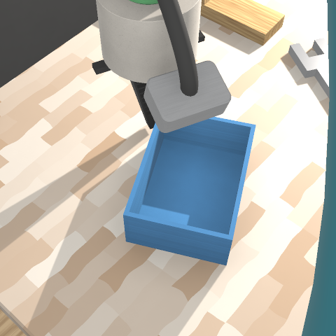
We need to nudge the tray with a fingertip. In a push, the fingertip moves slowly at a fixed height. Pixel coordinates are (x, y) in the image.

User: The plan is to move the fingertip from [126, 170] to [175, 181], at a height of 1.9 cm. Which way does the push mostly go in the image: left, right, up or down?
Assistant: right

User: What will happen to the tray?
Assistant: It slides along with almost no turn.
